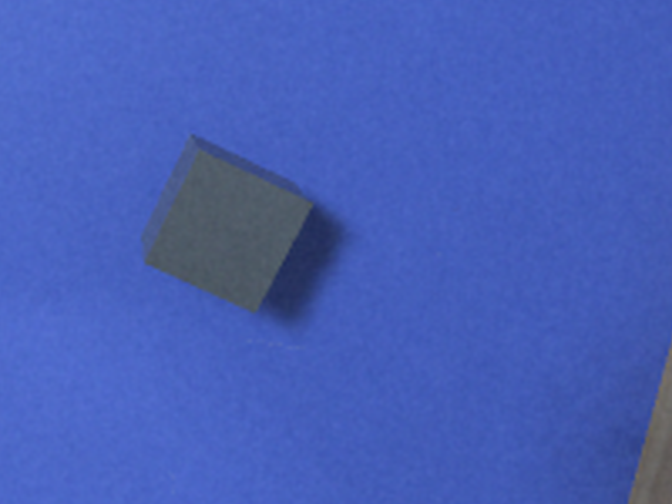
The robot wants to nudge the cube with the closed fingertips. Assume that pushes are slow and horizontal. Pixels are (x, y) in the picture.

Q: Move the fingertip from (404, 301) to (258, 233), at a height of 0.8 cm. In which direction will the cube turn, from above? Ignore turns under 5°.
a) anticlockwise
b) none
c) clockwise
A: b
